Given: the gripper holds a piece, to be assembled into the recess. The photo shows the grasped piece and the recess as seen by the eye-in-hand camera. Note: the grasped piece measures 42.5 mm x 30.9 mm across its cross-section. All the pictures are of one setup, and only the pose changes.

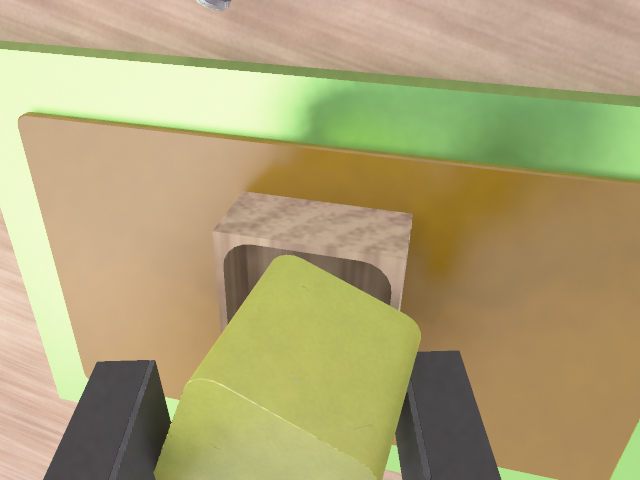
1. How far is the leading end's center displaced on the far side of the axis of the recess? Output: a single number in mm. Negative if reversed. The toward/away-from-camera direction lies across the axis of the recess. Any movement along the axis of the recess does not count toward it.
-1.1
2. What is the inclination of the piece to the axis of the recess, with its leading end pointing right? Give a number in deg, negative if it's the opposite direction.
+5
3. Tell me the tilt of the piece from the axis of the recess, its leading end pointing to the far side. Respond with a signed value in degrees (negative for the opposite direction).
-4
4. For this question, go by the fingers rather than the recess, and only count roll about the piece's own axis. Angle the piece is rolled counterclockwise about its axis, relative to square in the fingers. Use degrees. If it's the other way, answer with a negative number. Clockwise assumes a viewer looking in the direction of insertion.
-23
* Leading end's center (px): (313, 354)
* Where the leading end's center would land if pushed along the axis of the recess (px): (317, 343)

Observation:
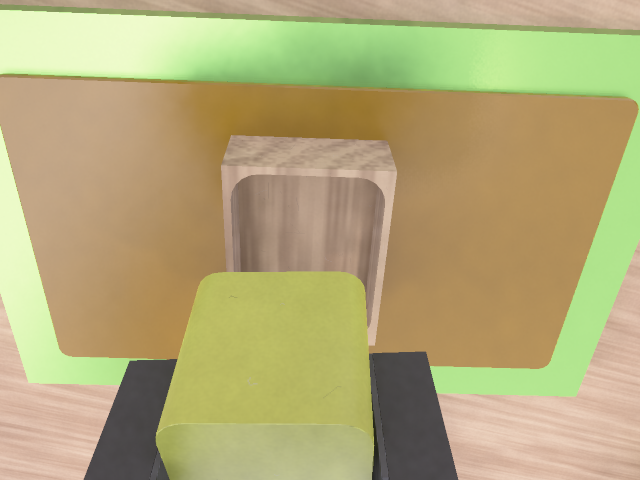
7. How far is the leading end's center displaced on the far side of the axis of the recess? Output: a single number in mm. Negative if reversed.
+5.8
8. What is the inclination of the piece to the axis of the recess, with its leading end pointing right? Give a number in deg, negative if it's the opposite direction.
+2
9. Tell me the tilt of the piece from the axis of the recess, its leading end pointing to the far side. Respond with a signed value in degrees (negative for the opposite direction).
-7
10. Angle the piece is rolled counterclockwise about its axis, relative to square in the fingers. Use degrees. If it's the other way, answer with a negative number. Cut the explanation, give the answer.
0
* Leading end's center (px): (287, 350)
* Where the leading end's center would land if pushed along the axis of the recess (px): (290, 284)

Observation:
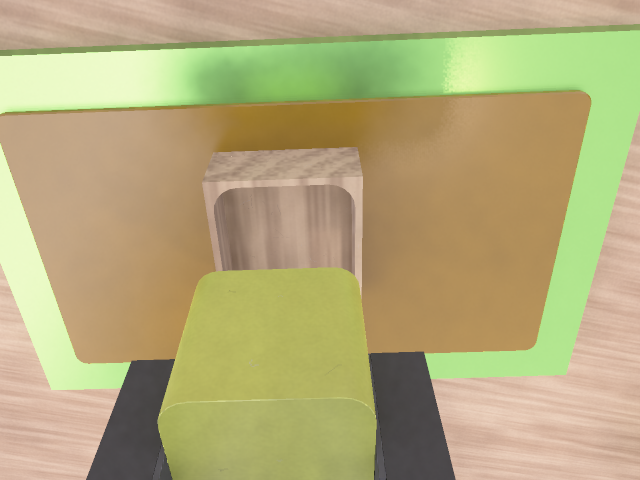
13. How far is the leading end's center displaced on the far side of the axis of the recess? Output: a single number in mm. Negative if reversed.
0.0
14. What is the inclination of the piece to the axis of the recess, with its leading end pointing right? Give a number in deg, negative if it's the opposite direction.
0
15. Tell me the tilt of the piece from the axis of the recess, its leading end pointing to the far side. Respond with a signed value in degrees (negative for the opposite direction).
0
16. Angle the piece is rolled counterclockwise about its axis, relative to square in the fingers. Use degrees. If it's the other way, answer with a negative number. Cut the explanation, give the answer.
0
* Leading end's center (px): (283, 354)
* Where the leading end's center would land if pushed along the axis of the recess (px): (288, 266)

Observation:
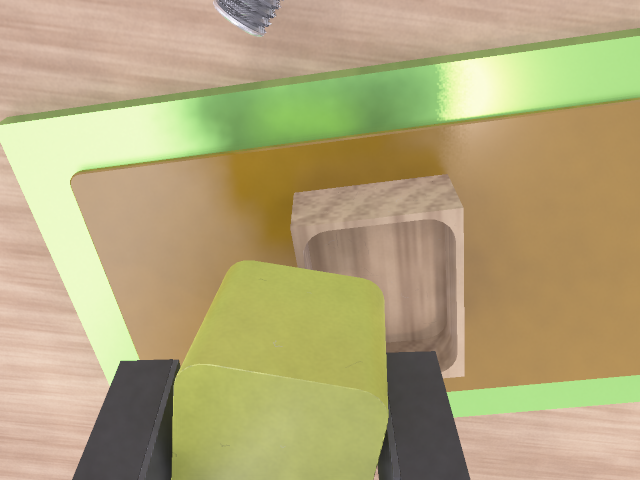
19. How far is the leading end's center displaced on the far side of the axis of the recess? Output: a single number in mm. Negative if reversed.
-2.6
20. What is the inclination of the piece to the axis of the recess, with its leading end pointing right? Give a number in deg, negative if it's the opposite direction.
+4
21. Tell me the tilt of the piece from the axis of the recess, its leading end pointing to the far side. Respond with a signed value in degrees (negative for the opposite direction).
+5
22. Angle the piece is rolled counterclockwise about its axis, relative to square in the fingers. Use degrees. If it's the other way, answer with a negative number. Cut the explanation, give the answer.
-10
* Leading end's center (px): (294, 358)
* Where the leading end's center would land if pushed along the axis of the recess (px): (298, 302)

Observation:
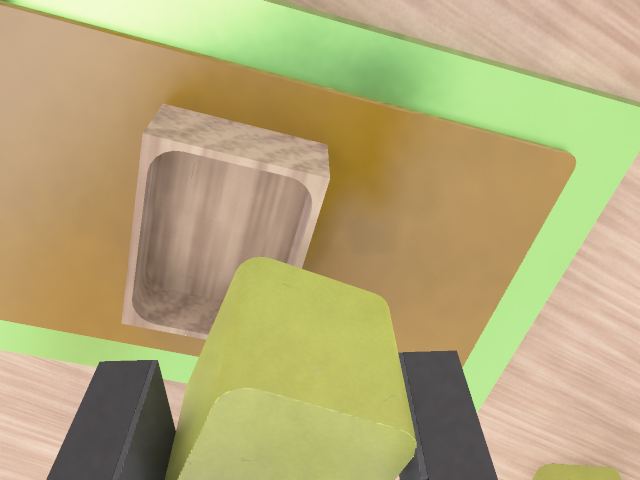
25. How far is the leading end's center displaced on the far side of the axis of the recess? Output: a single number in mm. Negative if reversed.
+10.2
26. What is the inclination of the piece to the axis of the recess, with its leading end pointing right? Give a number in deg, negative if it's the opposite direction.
0
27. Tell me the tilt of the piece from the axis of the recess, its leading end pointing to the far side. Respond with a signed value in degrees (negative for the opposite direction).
0
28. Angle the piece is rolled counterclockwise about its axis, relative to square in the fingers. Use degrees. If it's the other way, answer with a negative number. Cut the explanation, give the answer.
-25
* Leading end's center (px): (282, 353)
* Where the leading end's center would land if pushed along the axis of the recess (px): (285, 303)

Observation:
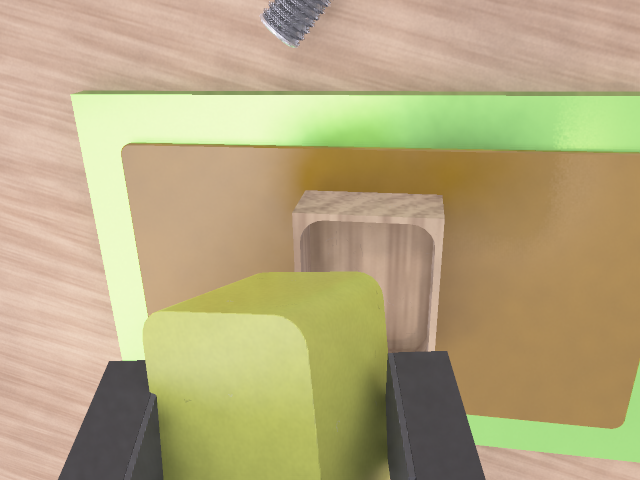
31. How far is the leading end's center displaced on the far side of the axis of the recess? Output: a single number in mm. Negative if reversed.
-1.2
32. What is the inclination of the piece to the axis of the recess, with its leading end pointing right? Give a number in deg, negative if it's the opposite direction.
+19
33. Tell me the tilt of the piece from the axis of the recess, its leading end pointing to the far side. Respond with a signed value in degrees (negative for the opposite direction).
+10
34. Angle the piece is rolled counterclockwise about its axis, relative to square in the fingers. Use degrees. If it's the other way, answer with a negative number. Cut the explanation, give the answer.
+4
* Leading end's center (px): (318, 373)
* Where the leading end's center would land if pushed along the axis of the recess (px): (340, 293)

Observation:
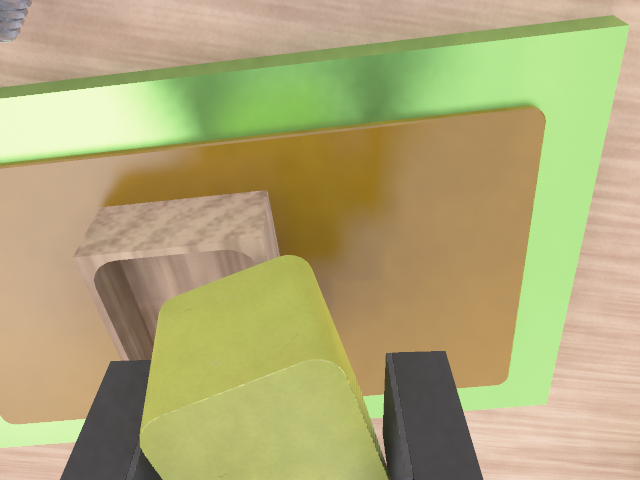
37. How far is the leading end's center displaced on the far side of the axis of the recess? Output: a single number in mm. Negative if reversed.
-3.8
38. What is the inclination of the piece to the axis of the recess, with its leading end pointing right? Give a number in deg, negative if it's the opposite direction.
-6
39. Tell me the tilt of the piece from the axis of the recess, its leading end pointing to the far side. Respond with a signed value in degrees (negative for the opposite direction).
+12
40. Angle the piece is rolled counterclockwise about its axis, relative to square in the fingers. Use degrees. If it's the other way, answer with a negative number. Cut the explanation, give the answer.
+17
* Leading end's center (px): (266, 358)
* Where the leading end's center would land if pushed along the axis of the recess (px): (268, 332)

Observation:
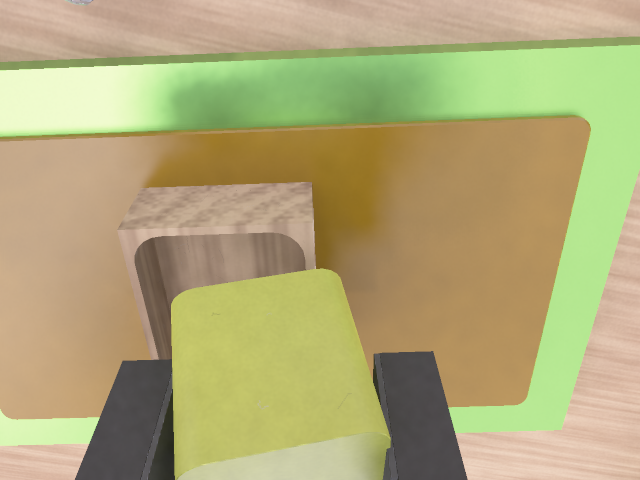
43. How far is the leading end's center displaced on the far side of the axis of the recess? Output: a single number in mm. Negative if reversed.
-1.4
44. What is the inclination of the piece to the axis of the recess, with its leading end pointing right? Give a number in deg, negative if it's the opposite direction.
-13
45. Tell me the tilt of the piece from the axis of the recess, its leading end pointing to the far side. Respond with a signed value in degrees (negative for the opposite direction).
-10
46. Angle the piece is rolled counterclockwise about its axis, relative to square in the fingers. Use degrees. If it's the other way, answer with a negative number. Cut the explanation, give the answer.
-1
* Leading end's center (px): (264, 347)
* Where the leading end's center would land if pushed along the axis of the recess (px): (267, 324)
